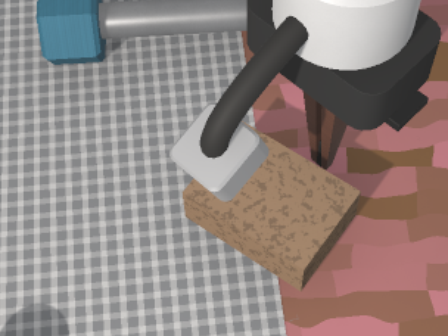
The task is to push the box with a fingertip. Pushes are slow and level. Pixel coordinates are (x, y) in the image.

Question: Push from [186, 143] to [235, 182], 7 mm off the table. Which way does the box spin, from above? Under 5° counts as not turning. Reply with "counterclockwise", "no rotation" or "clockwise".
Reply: no rotation
